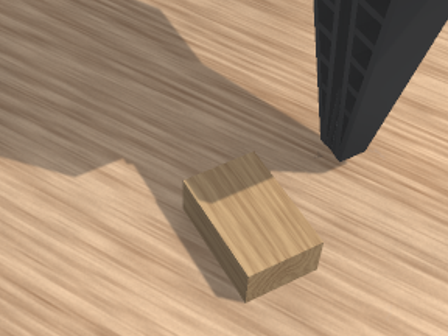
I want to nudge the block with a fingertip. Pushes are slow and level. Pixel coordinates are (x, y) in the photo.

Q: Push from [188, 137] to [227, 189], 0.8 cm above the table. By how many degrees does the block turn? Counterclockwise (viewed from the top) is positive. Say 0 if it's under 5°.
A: 0
